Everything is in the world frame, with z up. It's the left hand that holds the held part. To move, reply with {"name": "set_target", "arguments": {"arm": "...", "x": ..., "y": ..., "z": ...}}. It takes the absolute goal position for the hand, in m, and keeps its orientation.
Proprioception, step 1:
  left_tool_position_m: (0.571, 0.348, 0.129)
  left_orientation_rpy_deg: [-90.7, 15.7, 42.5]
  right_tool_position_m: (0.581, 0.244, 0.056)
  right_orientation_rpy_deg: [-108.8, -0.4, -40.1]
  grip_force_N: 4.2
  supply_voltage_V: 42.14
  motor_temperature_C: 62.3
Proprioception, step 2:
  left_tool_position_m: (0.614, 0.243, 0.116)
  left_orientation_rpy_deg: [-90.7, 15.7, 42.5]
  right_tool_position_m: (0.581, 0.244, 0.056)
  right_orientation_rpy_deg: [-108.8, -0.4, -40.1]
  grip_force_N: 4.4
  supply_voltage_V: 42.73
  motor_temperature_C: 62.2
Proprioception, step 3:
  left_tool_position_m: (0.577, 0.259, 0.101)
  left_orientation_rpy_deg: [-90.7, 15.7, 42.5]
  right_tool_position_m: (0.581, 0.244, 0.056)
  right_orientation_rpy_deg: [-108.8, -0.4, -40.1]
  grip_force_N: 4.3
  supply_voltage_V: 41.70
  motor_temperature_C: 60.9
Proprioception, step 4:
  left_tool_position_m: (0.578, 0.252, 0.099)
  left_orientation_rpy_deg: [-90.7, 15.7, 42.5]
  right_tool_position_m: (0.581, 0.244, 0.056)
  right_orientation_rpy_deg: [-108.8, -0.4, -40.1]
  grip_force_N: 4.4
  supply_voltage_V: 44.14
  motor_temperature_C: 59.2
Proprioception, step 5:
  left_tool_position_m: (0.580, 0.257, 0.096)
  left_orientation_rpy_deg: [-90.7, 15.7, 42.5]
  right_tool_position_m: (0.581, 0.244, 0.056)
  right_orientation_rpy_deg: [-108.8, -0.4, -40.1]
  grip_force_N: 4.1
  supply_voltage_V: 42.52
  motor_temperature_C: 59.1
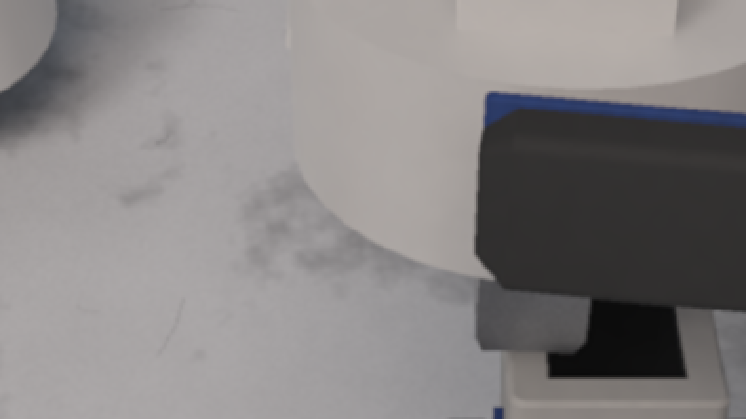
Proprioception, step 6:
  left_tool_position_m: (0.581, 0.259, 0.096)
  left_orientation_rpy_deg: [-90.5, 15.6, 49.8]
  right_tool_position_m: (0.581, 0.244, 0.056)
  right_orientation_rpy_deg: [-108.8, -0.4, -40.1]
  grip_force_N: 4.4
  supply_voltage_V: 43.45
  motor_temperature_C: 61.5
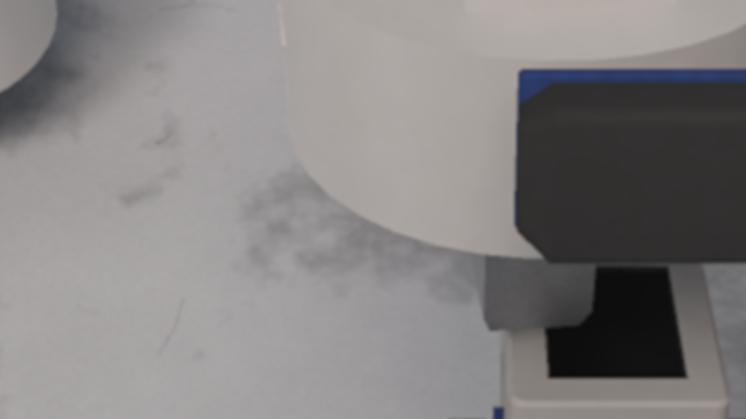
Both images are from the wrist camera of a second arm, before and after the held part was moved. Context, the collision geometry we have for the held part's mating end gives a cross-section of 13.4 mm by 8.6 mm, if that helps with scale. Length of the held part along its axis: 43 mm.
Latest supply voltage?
43.45 V
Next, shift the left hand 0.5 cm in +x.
{"name": "set_target", "arguments": {"arm": "left", "x": 0.586, "y": 0.259, "z": 0.096}}
